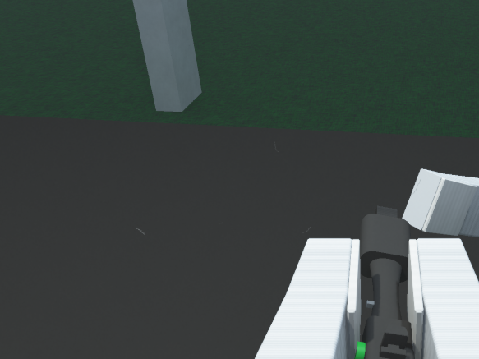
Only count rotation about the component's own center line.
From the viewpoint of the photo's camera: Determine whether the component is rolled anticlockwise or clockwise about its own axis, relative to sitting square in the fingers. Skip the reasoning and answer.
clockwise

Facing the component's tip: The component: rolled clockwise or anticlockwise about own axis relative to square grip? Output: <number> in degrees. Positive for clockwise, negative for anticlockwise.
-12

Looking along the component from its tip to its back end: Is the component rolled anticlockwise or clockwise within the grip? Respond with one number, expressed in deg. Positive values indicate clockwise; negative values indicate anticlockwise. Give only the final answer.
-12
